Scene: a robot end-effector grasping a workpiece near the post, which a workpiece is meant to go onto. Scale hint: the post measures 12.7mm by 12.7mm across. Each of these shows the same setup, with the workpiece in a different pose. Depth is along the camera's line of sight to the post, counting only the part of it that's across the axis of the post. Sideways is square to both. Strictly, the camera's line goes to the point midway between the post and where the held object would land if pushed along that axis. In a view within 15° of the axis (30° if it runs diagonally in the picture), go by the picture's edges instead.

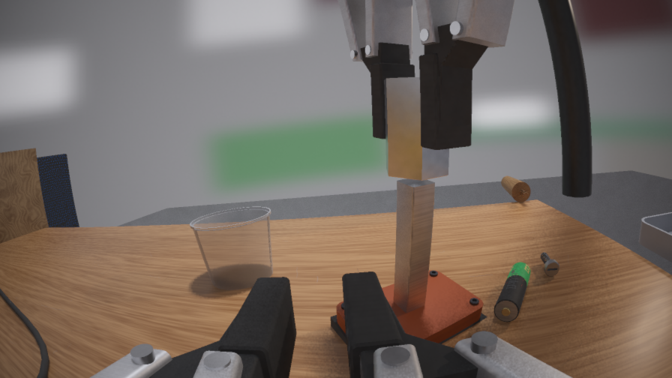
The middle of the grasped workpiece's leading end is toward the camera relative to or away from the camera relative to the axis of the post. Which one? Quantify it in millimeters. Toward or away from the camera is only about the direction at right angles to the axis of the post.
0.0 mm

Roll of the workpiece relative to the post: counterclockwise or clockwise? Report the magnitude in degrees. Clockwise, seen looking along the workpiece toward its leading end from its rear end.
0.0°

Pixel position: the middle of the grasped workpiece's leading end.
x=416, y=171

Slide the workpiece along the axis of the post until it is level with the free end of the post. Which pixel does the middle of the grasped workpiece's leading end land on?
x=415, y=181

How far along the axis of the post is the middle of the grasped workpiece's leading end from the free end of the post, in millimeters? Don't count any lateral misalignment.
4.5 mm

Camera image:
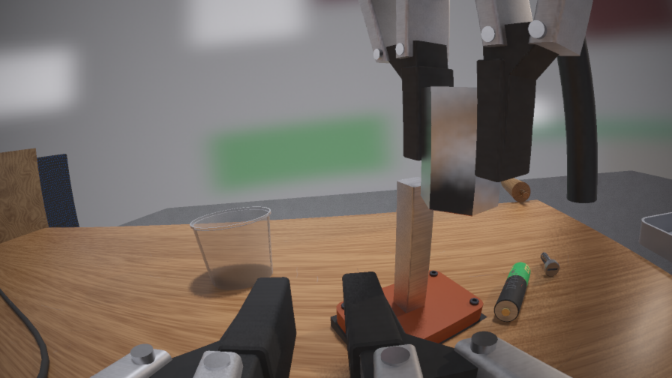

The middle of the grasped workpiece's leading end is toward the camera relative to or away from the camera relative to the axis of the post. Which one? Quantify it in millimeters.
Toward, 24.2 mm

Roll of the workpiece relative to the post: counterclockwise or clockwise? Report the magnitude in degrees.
Counterclockwise, 2.1°

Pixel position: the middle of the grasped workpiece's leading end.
x=458, y=201

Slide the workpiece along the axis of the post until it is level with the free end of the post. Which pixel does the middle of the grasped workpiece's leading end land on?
x=458, y=201

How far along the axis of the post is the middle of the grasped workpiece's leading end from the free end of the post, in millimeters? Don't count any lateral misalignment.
0.1 mm

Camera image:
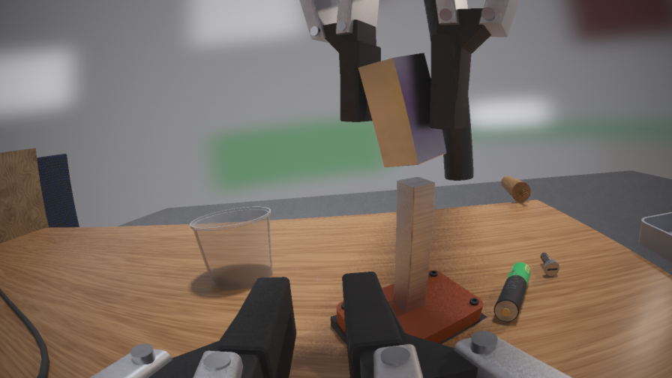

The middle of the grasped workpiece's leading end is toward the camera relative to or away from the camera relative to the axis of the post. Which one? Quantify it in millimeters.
Toward, 5.2 mm

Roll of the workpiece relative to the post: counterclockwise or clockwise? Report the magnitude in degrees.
Clockwise, 0.8°

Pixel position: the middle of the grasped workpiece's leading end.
x=413, y=156

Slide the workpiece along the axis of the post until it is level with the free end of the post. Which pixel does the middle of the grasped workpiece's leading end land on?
x=412, y=184

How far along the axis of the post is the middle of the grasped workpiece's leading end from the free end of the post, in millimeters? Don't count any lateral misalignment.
12.4 mm

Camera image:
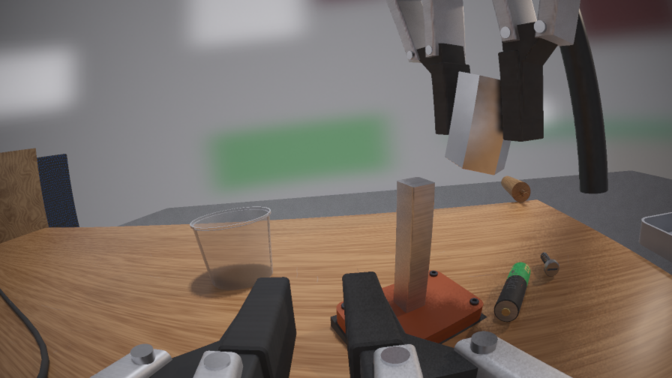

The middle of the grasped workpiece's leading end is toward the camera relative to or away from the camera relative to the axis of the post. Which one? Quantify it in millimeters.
Away, 12.4 mm

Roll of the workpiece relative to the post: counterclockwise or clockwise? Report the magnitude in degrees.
Counterclockwise, 18.3°

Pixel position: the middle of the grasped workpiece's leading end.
x=474, y=163

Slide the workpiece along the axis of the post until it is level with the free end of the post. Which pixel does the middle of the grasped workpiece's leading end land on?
x=473, y=177

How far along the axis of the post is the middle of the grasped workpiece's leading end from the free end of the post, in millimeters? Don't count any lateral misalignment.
7.0 mm

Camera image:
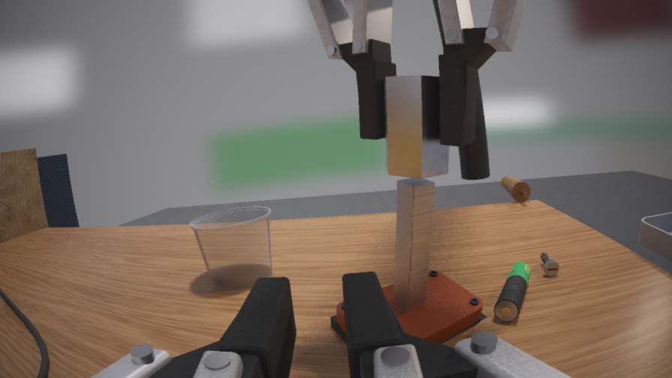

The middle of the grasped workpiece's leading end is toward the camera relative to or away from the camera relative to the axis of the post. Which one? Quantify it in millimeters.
Toward, 0.1 mm

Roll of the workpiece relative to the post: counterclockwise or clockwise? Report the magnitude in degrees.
0.0°

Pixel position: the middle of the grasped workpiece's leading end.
x=415, y=170

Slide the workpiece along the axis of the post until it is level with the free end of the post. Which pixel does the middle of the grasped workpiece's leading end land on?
x=415, y=181

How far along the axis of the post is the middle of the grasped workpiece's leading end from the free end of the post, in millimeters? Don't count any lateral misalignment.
5.1 mm

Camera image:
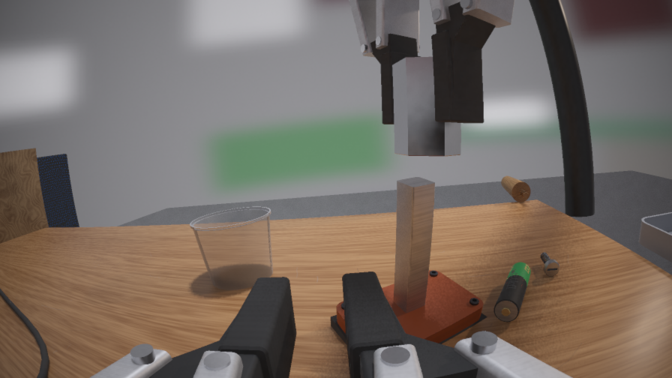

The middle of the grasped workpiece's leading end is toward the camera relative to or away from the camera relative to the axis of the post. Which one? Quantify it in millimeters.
Away, 2.0 mm

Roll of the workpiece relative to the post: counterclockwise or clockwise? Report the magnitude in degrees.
Counterclockwise, 16.7°

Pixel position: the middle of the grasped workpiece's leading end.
x=427, y=154

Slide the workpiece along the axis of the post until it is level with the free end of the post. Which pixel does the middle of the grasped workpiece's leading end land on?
x=426, y=180

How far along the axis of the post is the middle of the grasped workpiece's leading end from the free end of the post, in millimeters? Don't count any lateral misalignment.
12.0 mm

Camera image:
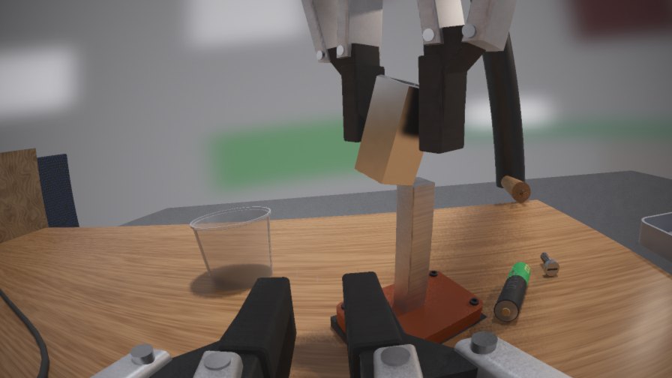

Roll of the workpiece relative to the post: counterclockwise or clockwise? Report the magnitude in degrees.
Clockwise, 7.9°

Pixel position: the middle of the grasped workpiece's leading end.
x=385, y=171

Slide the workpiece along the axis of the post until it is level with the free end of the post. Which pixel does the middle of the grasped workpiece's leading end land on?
x=385, y=181

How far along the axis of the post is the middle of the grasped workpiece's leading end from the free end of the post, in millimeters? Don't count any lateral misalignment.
4.4 mm

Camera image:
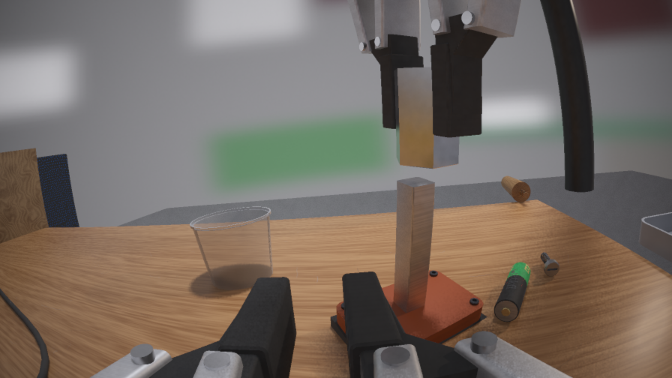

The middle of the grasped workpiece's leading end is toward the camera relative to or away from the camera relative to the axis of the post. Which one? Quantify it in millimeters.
Away, 3.2 mm

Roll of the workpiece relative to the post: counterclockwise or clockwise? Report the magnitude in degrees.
0.0°

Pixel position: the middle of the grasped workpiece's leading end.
x=426, y=160

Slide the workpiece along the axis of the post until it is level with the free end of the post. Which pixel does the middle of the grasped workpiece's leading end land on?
x=425, y=180

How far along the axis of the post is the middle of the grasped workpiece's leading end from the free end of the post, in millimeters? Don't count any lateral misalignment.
8.8 mm
